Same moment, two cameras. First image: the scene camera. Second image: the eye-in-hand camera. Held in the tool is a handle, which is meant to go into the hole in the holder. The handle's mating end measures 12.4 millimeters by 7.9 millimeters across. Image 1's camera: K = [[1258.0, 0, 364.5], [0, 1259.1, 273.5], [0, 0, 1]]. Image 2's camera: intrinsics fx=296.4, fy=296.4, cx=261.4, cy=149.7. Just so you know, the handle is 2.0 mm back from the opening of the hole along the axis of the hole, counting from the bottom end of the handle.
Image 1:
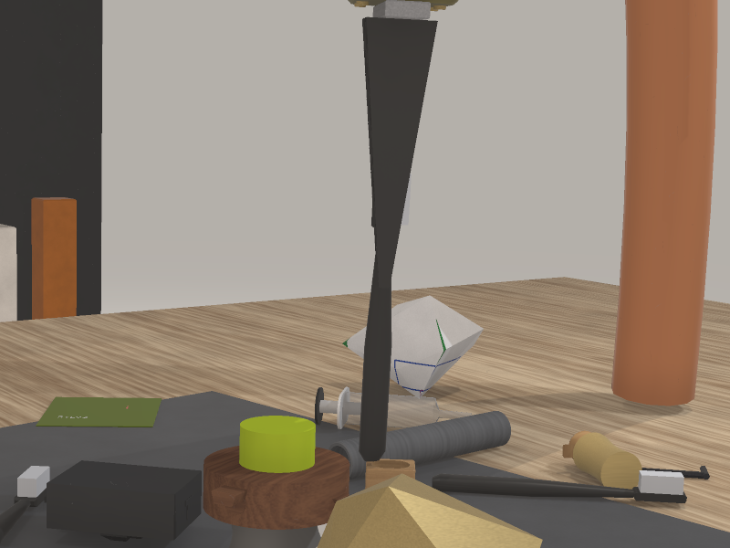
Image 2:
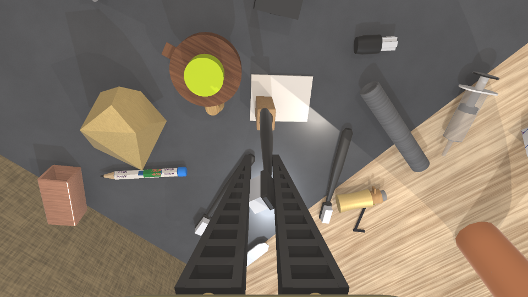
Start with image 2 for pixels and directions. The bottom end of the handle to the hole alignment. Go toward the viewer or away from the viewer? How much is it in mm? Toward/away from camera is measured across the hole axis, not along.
away, 8.3 mm
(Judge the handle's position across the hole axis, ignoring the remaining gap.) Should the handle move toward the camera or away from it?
away
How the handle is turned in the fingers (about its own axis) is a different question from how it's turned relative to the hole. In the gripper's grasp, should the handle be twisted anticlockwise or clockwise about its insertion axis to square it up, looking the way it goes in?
Clockwise
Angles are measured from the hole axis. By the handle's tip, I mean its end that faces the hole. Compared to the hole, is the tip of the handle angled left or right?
Right.
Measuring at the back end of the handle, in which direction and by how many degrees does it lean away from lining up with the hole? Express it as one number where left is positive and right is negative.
+3.7°
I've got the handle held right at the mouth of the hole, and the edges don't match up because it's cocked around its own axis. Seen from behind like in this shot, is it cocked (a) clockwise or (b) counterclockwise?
b
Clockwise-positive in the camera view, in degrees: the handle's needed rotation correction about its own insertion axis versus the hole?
32.0°
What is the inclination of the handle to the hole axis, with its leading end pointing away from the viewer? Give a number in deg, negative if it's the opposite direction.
-0.4
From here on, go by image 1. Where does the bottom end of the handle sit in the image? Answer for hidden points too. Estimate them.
(371, 459)
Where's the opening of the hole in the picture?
(390, 464)
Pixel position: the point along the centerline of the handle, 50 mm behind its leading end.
(377, 347)
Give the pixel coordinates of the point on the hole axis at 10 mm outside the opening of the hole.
(391, 441)
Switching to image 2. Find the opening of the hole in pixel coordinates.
(266, 120)
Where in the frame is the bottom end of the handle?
(265, 112)
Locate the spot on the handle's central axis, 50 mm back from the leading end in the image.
(266, 137)
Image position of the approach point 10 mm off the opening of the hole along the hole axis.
(267, 124)
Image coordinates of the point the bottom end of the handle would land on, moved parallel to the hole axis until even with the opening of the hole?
(265, 111)
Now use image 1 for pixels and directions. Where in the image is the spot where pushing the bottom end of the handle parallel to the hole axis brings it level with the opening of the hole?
(371, 464)
